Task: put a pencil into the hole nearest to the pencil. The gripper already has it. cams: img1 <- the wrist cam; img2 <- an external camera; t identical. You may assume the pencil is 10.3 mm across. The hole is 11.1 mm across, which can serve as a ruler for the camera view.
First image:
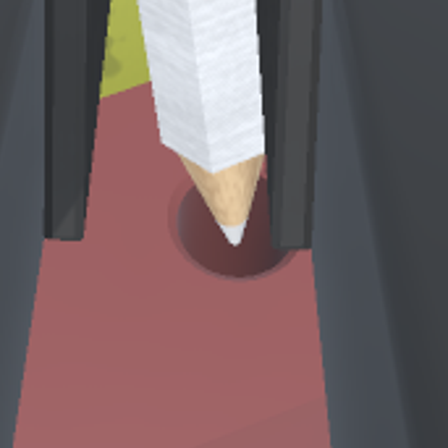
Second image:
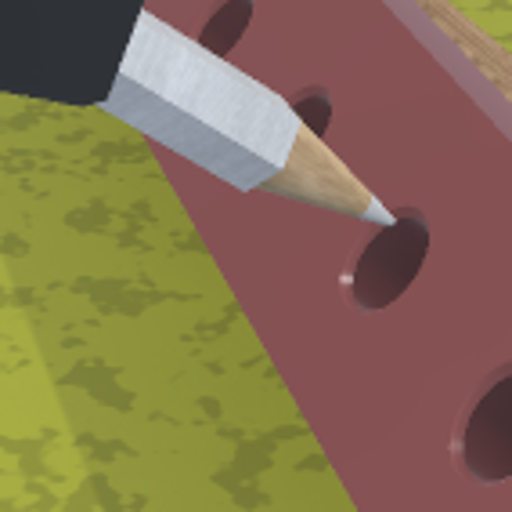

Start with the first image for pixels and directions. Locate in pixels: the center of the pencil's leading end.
(234, 239)
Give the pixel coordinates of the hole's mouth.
(236, 217)
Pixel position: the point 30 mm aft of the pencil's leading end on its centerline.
(208, 39)
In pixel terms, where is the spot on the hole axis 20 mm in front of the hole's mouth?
(244, 95)
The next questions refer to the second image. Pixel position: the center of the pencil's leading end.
(391, 221)
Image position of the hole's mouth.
(384, 259)
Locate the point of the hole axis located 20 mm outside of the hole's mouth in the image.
(252, 164)
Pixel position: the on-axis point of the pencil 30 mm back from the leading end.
(182, 94)
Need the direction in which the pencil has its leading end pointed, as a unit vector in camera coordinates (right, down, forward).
[0.65, 0.47, 0.59]
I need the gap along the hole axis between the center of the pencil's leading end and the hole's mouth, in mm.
4.0 mm
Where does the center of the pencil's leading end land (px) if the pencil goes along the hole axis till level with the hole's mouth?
(416, 240)
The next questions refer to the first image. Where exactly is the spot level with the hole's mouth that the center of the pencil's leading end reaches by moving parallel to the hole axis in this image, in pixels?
(233, 262)
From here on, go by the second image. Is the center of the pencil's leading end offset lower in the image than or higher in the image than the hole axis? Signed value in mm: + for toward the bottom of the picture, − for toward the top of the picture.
-3.5
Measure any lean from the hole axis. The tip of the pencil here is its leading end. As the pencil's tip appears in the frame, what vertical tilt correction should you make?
Tip tilted down
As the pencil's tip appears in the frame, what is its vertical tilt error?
Tip tilted up
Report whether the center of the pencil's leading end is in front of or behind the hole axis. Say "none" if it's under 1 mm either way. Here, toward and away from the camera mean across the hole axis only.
In front
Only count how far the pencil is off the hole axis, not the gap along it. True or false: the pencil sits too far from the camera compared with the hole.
False
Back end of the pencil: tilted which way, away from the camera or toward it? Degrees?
Toward the camera, 5°
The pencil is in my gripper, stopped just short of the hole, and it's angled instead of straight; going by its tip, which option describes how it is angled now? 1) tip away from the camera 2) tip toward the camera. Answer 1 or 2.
1
